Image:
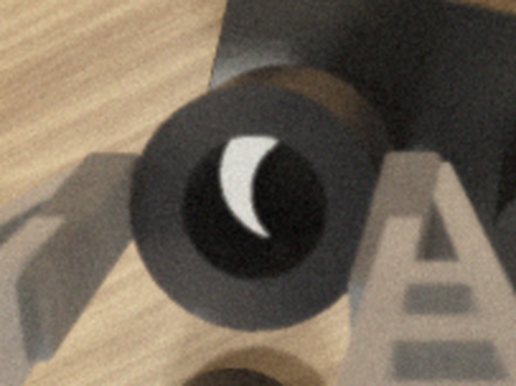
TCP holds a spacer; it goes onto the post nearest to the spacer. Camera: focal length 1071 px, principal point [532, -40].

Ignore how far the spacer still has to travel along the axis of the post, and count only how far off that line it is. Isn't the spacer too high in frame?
Yes
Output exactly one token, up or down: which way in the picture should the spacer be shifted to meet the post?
down
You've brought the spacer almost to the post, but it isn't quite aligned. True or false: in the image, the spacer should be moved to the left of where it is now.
False
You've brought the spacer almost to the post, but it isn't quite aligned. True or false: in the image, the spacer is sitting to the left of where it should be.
True
